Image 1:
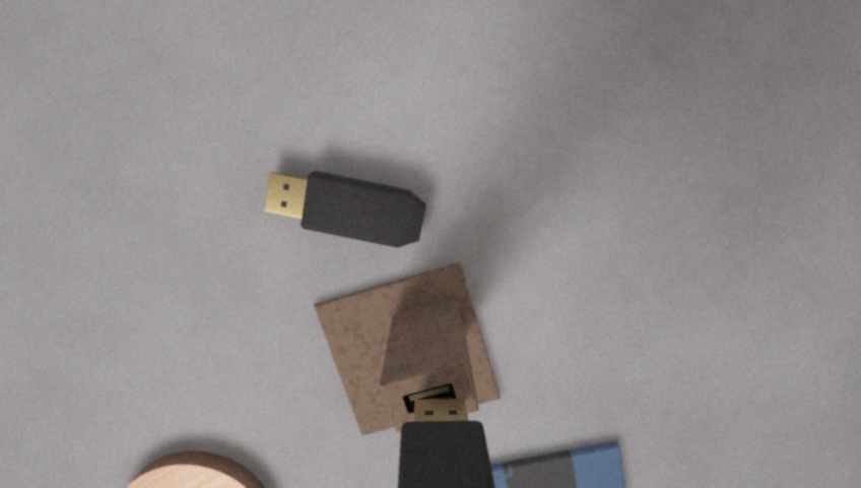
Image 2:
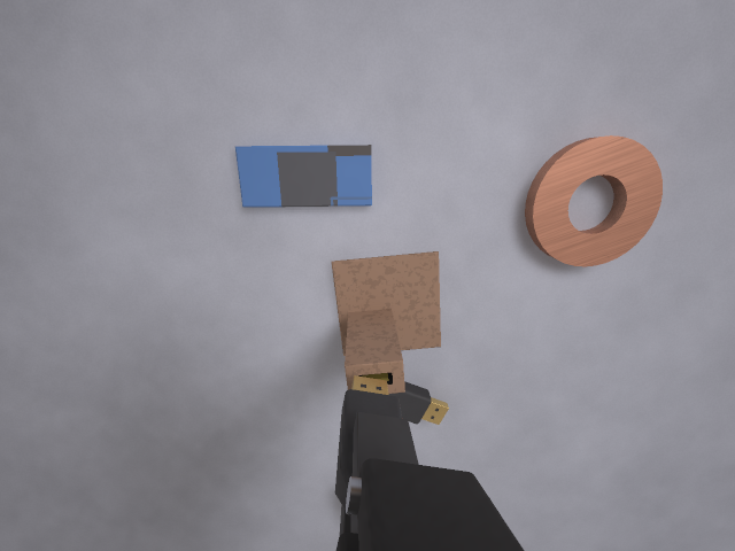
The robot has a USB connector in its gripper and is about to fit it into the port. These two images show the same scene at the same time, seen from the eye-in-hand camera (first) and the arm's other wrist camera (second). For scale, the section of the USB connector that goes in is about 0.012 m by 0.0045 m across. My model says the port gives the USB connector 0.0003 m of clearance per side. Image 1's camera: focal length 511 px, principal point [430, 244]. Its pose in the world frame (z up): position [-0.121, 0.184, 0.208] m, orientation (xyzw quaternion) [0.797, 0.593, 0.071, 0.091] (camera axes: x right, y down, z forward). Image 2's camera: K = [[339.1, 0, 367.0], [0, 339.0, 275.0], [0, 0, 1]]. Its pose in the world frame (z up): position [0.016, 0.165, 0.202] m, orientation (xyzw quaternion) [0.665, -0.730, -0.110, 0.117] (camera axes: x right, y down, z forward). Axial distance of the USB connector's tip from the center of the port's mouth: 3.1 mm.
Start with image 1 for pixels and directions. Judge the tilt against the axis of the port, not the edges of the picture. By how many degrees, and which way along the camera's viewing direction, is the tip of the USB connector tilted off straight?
3° toward the camera

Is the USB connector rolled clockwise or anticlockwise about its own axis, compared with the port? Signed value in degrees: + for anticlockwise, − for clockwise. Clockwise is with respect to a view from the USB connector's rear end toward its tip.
-16

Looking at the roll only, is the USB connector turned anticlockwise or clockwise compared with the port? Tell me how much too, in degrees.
16 degrees clockwise

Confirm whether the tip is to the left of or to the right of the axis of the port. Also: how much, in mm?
2.4 mm right
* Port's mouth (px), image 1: [429, 398]
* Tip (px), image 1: [440, 406]
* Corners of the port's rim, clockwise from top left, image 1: [401, 396], [451, 382], [457, 400], [407, 414]
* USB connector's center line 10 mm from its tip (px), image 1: [441, 433]
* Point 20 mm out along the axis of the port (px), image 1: [430, 449]
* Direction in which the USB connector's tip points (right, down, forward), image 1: [-0.02, -0.27, 0.96]
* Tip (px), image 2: [369, 383]
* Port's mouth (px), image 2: [375, 379]
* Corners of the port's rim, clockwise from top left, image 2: [357, 375], [392, 372], [393, 384], [358, 387]
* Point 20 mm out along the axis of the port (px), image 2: [378, 419]
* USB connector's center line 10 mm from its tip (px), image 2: [370, 400]
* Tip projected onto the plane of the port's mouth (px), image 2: [369, 377]
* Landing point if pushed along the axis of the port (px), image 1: [439, 399]

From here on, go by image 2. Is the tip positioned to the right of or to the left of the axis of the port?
Left

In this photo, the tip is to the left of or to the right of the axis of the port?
Left
